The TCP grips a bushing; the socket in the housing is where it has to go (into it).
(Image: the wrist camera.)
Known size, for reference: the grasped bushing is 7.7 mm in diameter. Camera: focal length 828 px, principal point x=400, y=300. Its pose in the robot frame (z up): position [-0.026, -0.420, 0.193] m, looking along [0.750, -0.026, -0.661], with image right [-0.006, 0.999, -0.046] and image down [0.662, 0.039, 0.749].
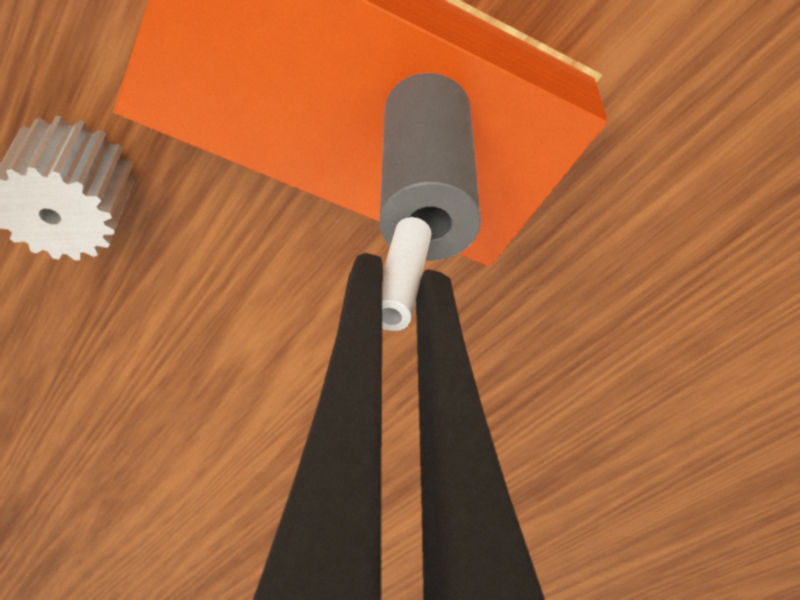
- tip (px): x=413, y=232
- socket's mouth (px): x=430, y=224
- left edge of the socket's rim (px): x=408, y=224
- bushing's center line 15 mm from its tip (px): x=401, y=276
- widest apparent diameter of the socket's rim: 43 px
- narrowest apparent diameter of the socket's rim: 33 px
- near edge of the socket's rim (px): x=430, y=207
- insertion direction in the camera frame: [0.01, -0.70, 0.71]
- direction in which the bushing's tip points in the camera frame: [0.17, -0.65, 0.74]
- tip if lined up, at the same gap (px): x=430, y=230
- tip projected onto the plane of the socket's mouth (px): x=413, y=225
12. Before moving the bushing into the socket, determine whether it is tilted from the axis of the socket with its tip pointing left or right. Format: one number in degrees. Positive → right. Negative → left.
+9
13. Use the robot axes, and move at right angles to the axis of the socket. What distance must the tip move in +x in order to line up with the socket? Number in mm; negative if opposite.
-0.5
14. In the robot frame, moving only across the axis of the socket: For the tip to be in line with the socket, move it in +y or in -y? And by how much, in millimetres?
+y, 3.6 mm
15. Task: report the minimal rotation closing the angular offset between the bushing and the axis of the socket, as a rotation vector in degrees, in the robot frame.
[-9, 4, -1]
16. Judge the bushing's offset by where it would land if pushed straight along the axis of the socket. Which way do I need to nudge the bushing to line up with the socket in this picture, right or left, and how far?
Right, 3.6 mm
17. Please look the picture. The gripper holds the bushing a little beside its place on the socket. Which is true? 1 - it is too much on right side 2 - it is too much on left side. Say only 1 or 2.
2
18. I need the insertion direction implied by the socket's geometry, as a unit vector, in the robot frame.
[0.07, -0.03, -1.00]
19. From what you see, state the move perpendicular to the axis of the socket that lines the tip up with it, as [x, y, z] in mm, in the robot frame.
[-0.5, 3.6, -0.2]
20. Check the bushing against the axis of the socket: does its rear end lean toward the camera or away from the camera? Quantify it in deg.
toward, 4°
